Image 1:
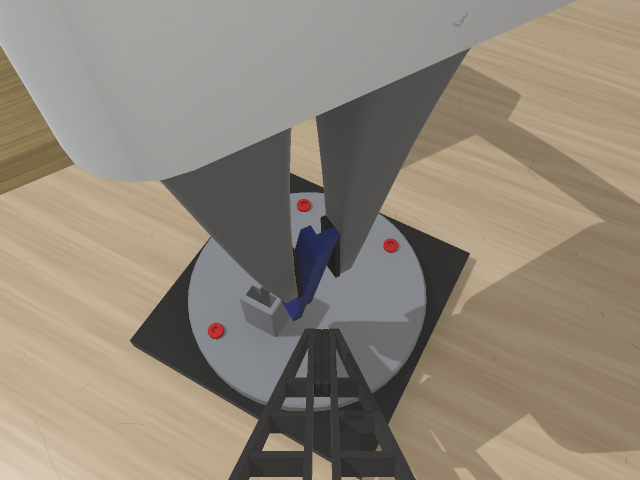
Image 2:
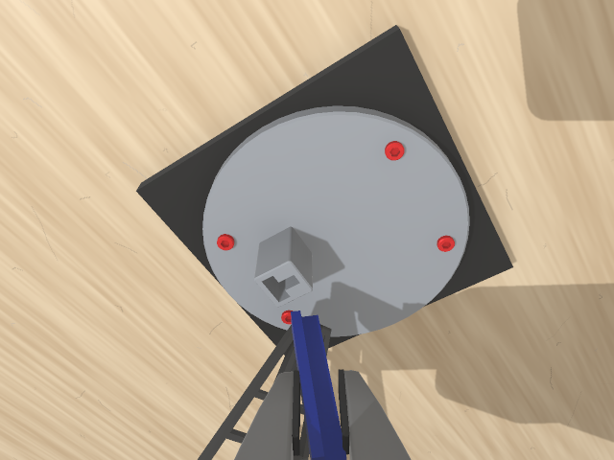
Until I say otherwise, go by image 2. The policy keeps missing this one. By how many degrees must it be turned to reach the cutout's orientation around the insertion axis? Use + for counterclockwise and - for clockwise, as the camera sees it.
30°

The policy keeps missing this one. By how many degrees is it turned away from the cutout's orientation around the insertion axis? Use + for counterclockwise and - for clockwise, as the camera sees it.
-30°

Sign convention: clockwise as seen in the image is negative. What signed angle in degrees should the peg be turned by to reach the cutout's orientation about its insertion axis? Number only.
30

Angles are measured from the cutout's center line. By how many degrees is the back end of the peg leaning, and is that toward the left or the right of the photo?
8°, toward the right.

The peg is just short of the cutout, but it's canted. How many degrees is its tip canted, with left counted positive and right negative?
+8°

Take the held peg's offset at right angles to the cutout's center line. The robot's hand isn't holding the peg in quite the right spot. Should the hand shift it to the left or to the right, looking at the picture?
It should shift it to the left.

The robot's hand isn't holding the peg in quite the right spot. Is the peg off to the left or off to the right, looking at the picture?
It's off to the right.

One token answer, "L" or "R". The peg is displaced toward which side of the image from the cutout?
R

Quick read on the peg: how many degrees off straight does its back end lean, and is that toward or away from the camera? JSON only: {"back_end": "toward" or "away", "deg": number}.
{"back_end": "away", "deg": 7}

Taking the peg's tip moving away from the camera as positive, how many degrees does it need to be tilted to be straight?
7°

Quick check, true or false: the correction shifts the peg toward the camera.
True

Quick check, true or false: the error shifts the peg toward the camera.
False
